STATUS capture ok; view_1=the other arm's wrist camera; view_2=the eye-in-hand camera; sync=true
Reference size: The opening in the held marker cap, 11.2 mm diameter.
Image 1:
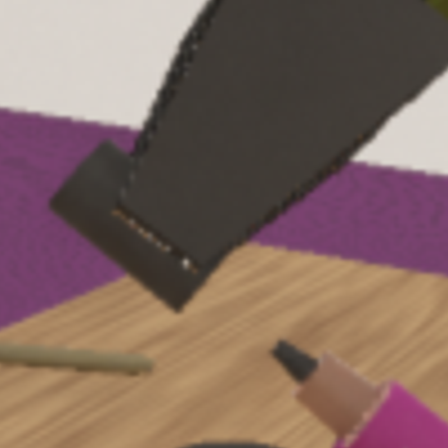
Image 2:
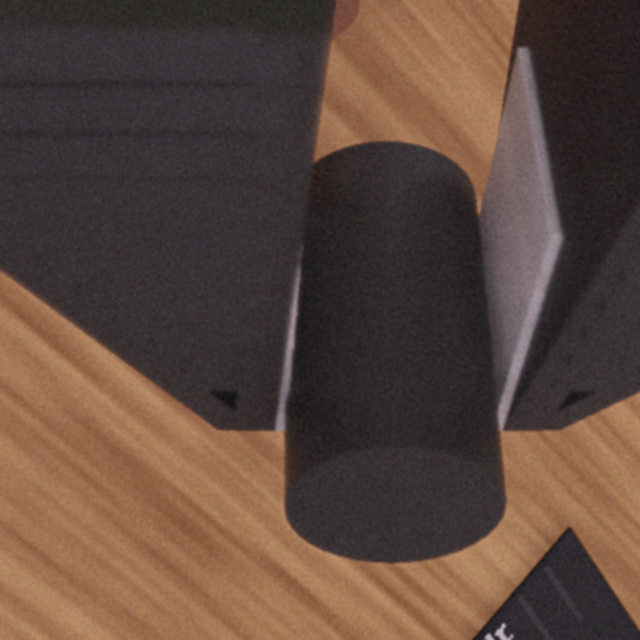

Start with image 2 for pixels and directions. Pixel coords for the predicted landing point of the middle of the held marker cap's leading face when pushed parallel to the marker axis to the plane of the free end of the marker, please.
(367, 64)
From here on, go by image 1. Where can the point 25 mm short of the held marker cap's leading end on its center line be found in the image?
(93, 185)
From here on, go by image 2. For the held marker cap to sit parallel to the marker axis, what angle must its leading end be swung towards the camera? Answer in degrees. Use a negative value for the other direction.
2
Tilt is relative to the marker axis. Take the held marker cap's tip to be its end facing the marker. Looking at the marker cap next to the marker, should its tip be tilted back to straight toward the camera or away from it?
Its tip should be tilted back toward the camera.
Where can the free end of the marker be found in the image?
(309, 63)
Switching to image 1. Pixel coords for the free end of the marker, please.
(275, 345)
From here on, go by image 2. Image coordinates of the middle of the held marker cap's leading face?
(380, 206)
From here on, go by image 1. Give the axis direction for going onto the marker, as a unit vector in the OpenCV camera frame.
[0.76, 0.64, 0.08]
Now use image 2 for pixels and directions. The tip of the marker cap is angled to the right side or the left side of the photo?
It is angled to the right side.
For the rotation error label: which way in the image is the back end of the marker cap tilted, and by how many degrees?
Left, 2°
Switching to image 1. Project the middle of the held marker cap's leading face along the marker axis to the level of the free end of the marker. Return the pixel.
(283, 340)
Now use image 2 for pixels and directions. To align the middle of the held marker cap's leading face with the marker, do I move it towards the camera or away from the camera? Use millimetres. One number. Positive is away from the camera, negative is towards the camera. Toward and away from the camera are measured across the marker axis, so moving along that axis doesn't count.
-0.8
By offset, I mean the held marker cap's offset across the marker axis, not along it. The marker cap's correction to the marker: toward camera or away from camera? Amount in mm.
Toward camera, 0.8 mm.
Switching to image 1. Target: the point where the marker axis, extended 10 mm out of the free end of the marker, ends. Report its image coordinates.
(230, 309)
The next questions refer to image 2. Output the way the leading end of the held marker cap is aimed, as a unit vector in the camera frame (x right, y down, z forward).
[0.04, -0.80, 0.60]
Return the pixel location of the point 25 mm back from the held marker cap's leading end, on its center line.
(392, 467)
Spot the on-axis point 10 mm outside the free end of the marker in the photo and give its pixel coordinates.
(314, 147)
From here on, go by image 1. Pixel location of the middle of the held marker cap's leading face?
(208, 280)
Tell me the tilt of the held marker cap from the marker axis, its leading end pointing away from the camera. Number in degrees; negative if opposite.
-3
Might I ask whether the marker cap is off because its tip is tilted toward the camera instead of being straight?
Yes
